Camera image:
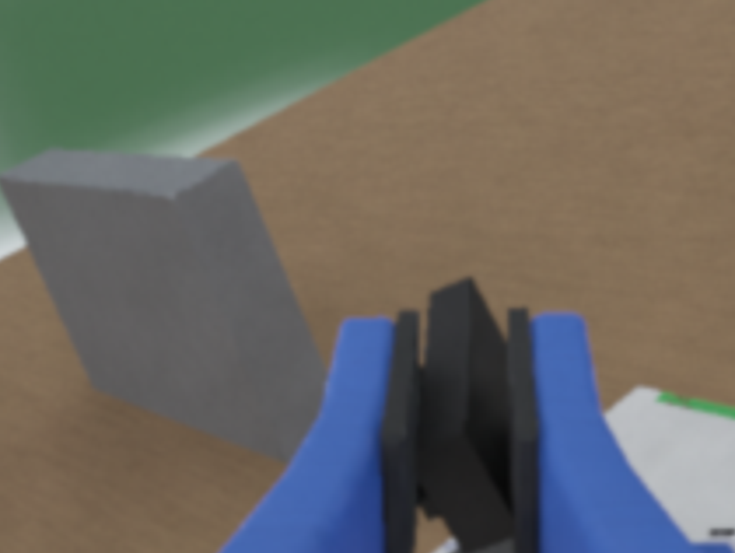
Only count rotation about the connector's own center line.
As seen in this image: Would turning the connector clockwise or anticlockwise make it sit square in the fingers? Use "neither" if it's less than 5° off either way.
clockwise

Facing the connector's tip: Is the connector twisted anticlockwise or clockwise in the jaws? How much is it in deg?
clockwise, 24°
